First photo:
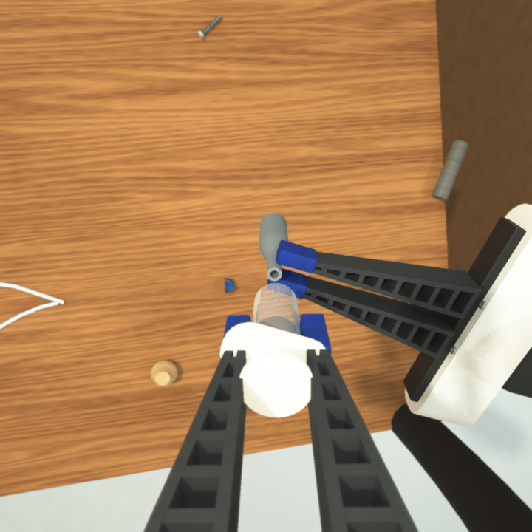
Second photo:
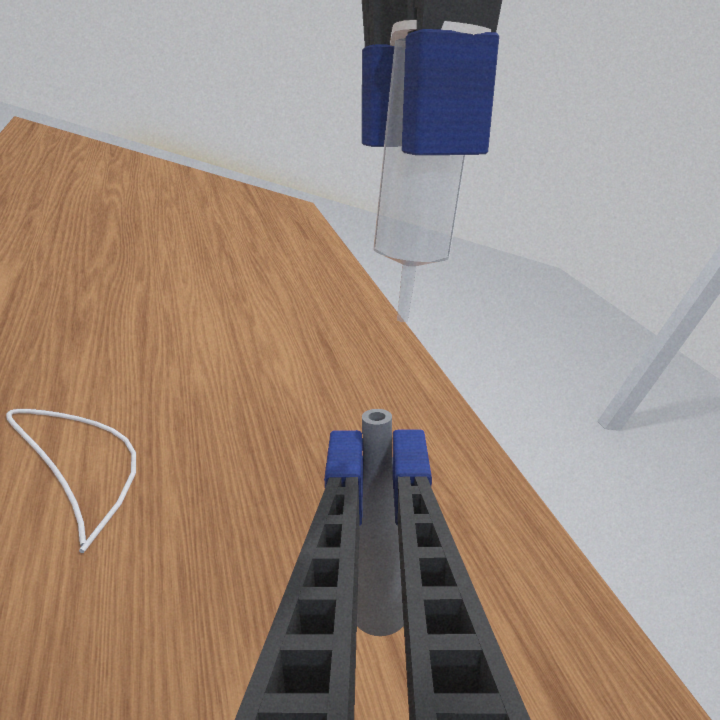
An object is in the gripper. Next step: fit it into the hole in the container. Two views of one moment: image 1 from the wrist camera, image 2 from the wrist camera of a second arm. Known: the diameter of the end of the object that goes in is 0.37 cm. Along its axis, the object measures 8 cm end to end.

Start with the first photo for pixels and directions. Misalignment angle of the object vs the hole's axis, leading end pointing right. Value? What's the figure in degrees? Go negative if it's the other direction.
0

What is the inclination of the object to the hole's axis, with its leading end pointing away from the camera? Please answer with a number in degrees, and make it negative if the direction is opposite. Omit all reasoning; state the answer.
7

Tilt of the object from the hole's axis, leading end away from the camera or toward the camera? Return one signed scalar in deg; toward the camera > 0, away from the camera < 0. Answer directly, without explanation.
-7

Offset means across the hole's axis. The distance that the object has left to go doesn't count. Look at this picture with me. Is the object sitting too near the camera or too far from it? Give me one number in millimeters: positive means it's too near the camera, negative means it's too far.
+7.3 mm

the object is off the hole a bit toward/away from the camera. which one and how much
toward, 7.3 mm
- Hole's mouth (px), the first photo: (274, 274)
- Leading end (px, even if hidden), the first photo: (275, 287)
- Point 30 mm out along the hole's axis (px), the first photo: (274, 302)
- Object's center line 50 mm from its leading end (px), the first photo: (275, 338)
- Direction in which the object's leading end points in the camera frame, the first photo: [0.02, -0.33, 0.94]
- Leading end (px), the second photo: (402, 320)
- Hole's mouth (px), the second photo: (376, 416)
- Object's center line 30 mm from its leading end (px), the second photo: (417, 202)
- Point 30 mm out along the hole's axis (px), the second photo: (375, 316)
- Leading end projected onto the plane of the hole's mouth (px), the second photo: (401, 412)
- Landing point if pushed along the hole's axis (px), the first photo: (275, 262)
